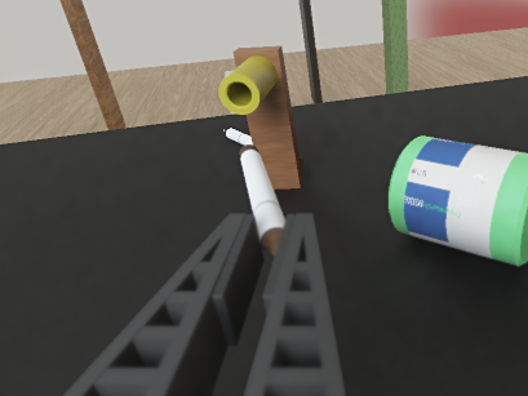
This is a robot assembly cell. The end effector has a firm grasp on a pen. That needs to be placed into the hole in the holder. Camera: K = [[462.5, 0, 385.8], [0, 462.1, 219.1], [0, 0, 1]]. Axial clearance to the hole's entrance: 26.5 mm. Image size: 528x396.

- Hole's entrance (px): (239, 94)
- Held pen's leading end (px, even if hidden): (249, 153)
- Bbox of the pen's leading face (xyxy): [241, 146, 256, 159]
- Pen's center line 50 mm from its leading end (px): (260, 188)
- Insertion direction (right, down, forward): [0.00, -0.51, 0.86]
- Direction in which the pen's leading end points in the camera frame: [-0.33, -0.38, 0.86]
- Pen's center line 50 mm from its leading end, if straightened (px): (213, 207)
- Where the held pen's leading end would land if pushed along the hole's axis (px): (262, 132)
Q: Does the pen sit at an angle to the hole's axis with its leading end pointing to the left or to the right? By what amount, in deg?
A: Left, 19.5°
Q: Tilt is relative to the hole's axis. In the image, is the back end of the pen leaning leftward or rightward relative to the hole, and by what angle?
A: Rightward, 19.5°
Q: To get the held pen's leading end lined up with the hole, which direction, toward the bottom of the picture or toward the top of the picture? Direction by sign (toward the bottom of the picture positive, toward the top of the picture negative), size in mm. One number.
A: -18.8
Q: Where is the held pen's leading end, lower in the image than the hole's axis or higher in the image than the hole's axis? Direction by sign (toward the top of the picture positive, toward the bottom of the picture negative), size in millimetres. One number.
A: -18.8
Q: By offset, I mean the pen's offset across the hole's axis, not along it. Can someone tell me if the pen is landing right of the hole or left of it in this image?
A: It's landing right of it.
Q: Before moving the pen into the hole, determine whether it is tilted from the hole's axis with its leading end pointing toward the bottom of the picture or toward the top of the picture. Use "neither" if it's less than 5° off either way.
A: Down
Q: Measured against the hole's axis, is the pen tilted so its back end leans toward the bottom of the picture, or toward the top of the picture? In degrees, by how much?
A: Up, 6.6°
